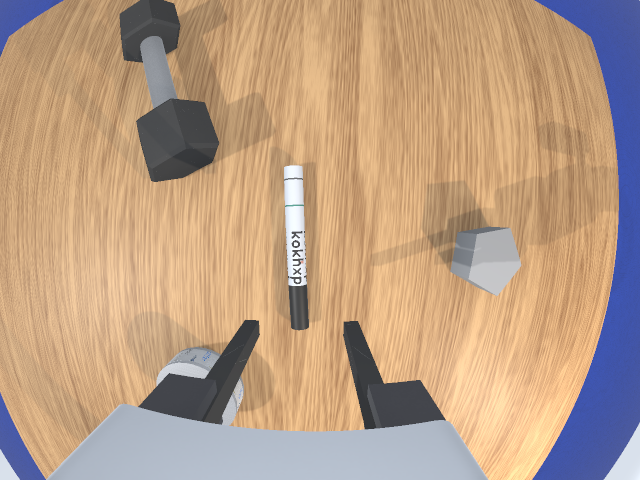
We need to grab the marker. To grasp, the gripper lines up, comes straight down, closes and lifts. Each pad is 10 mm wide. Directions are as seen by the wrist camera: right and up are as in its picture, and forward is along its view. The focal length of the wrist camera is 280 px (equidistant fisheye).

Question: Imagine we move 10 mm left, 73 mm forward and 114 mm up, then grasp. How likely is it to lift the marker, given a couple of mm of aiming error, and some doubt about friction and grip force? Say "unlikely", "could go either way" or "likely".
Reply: likely

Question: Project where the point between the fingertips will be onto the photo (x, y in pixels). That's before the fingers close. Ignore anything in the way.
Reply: (295, 167)

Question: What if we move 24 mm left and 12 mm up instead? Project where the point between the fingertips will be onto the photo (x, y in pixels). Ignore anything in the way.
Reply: (260, 308)

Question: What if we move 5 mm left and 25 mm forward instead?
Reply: (296, 317)

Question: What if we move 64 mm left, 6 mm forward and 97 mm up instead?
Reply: (203, 171)

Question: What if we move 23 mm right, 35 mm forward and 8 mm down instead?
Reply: (335, 324)

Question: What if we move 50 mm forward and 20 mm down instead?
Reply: (305, 333)

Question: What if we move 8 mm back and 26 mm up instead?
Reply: (299, 288)

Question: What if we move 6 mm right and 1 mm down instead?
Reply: (311, 330)

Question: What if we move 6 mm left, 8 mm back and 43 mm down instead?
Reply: (291, 395)
